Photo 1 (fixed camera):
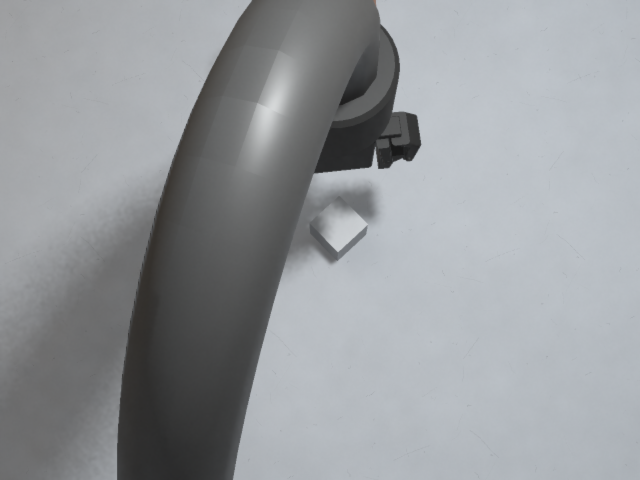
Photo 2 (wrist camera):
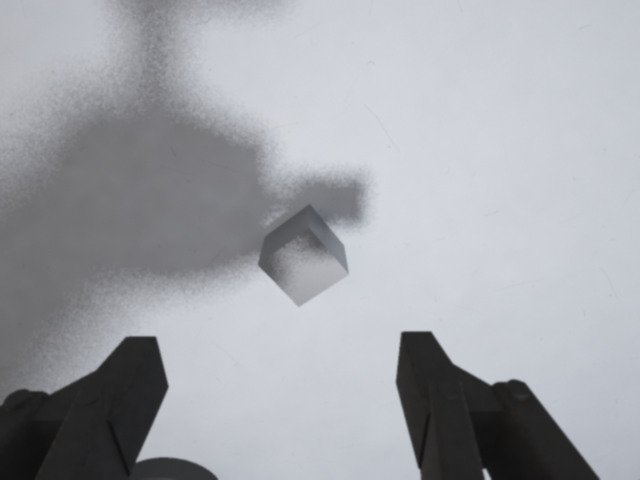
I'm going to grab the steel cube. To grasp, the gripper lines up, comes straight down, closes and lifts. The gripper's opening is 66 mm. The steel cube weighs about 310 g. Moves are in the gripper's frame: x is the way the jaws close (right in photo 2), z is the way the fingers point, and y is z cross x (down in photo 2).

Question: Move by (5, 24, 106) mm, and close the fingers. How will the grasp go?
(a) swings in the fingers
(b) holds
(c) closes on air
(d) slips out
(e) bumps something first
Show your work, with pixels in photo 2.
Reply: Open fingertips: (247, 257) and (365, 256)
Their height above the table: 18 mm
Way in: clear.
The fingers overlap it by 16 mm from their tips.
Width at the pads: 47 mm
Once gripped, the pads press on it head-on.
Weight: about 310 g
Center of mass: (304, 254), 1 mm horizontally from the middle of where it's gripped
The pads can hold that.
Answer: b

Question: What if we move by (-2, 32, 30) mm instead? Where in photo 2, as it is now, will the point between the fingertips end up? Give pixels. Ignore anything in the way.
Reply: (285, 367)

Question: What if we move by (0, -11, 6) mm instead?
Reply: (280, 316)

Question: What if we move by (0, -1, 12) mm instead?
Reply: (283, 329)
